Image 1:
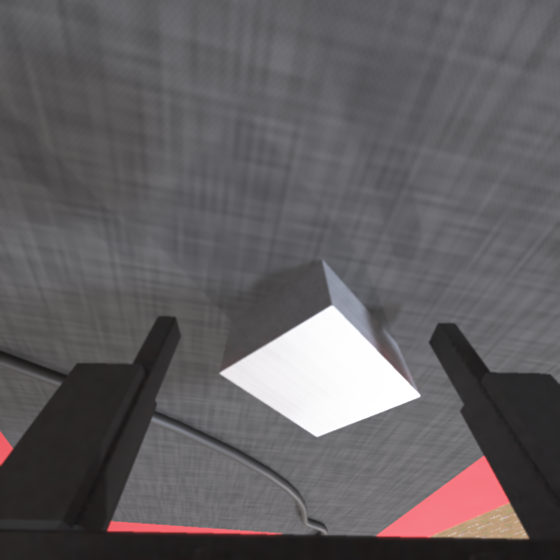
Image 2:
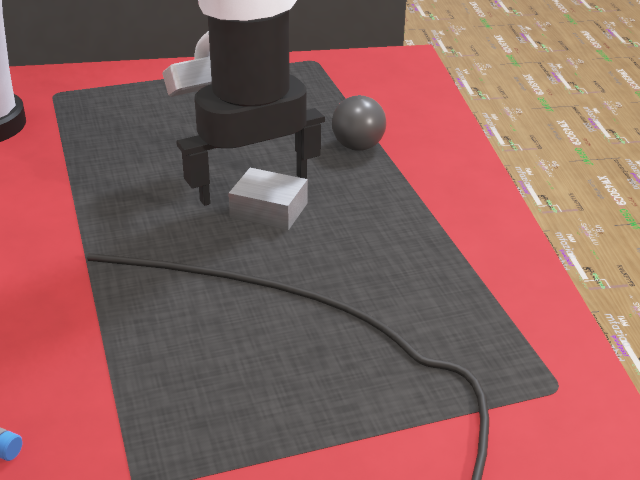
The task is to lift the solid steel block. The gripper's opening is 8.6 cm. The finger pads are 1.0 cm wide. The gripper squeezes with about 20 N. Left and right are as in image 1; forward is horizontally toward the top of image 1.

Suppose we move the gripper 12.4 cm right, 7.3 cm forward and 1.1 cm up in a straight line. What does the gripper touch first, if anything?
The ball
